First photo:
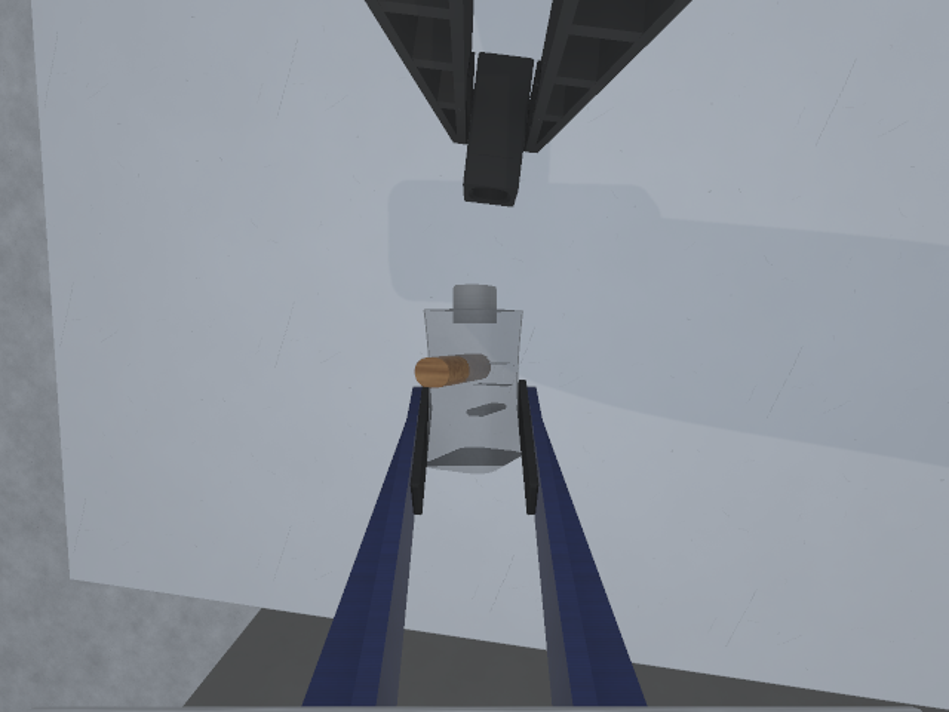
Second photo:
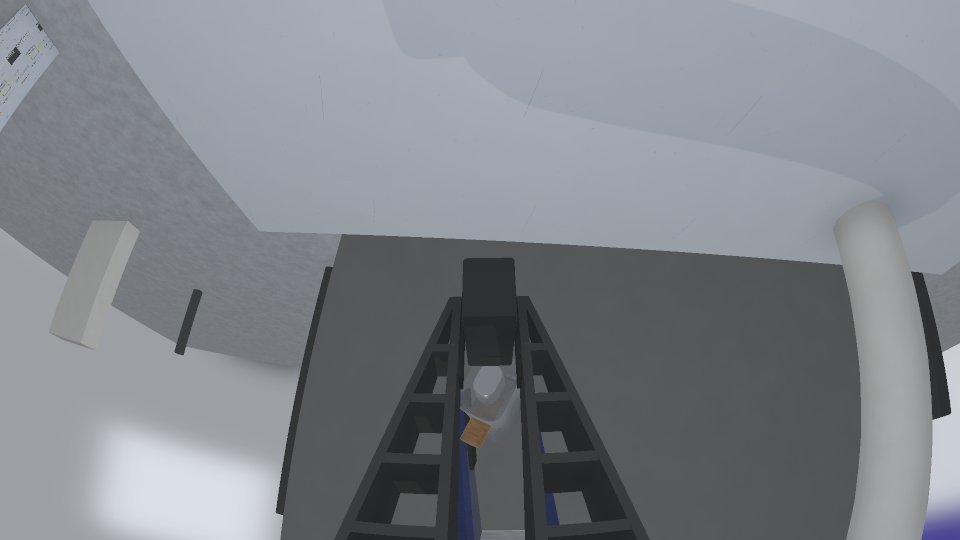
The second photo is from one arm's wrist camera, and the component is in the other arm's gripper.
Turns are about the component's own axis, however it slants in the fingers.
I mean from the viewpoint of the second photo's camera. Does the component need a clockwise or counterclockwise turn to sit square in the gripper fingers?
counterclockwise

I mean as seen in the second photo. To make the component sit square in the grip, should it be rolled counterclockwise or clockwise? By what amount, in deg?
27° counterclockwise

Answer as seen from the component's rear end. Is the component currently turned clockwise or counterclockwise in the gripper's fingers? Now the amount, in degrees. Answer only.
27° counterclockwise
